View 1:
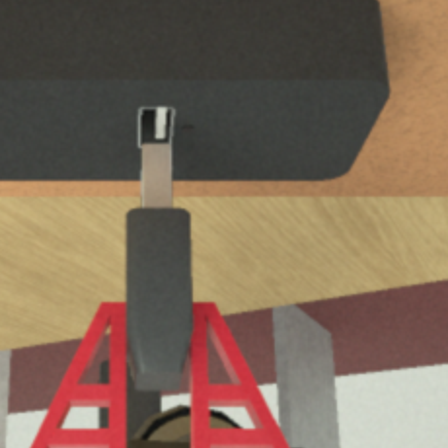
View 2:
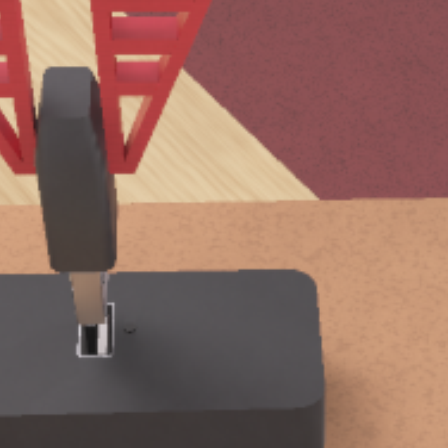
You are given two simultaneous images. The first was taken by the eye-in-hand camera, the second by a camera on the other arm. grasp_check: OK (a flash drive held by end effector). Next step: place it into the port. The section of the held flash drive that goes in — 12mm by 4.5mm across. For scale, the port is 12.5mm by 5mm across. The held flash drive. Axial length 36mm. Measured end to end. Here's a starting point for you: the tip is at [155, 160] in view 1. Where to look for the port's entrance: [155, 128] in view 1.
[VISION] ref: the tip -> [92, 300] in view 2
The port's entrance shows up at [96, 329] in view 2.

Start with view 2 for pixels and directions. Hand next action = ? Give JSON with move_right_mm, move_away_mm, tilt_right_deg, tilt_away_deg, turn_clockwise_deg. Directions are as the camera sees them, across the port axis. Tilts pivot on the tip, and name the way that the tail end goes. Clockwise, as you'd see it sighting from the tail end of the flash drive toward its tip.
{"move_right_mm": 0.0, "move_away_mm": 0.1, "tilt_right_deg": 0, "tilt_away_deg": 0, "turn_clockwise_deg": 0}

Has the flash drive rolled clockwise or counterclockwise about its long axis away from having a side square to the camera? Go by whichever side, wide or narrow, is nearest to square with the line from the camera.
clockwise
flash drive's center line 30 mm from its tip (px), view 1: [157, 340]
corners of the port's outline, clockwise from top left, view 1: [140, 108], [172, 108], [169, 146], [139, 146]
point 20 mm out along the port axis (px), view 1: [156, 241]
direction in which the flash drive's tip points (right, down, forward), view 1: [0.00, -0.94, 0.33]
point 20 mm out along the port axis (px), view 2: [83, 224]
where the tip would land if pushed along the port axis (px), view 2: [96, 330]
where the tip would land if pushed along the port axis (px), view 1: [155, 128]
